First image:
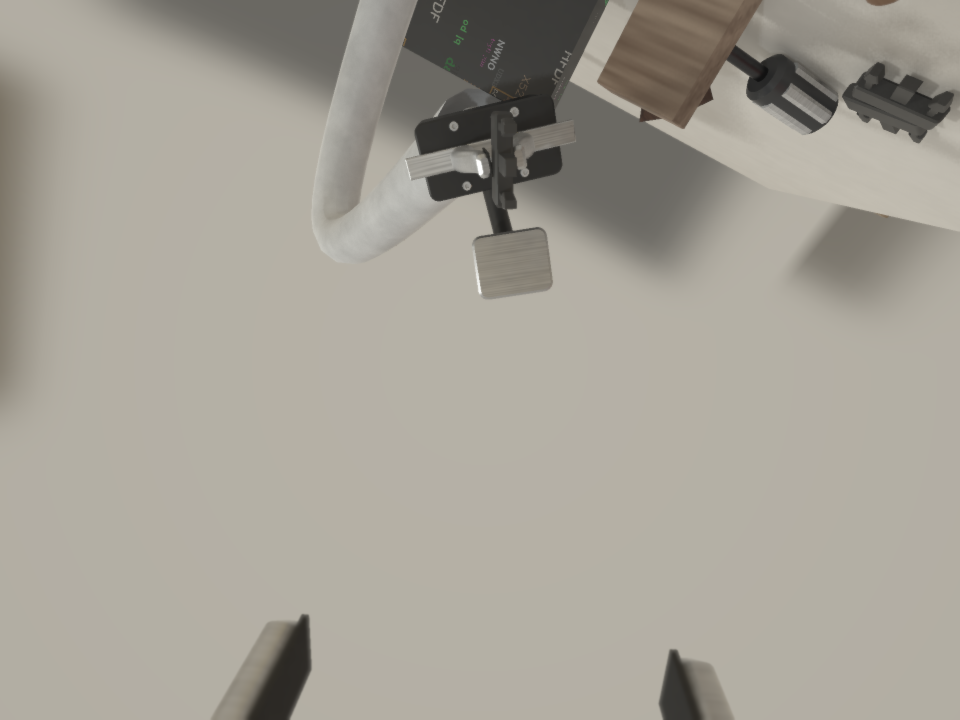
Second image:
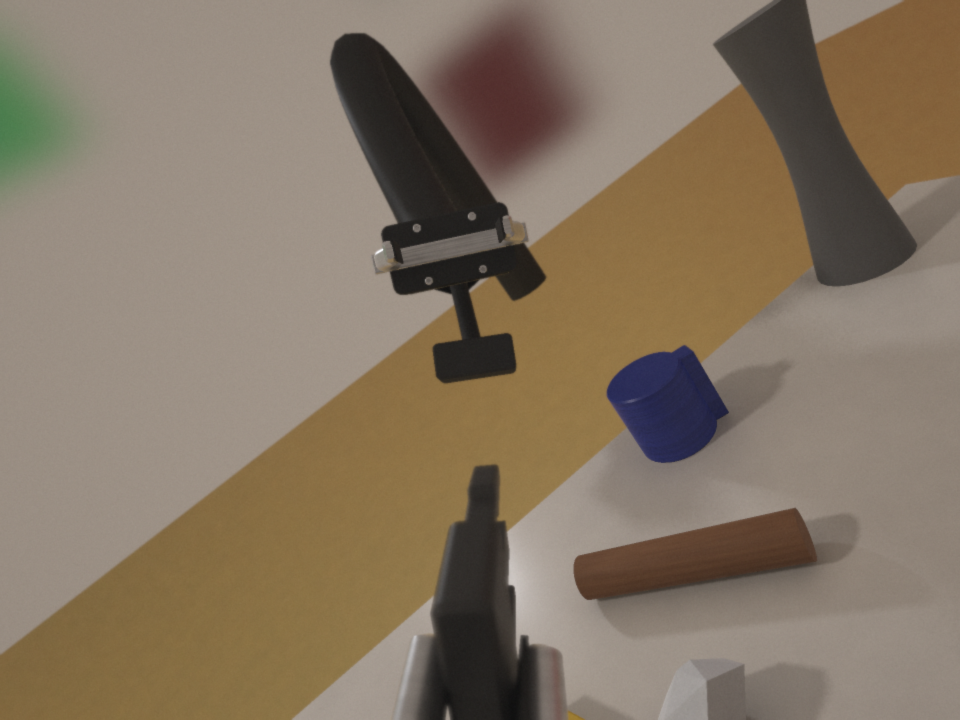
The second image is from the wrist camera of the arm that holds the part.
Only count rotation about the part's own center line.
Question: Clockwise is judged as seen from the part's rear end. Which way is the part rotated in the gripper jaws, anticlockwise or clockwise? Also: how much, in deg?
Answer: anticlockwise, 10.6°
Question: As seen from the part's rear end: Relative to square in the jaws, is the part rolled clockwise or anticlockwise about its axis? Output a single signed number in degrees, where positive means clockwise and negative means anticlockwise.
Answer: -10.6
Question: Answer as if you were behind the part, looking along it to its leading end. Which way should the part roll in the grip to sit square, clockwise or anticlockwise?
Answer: clockwise
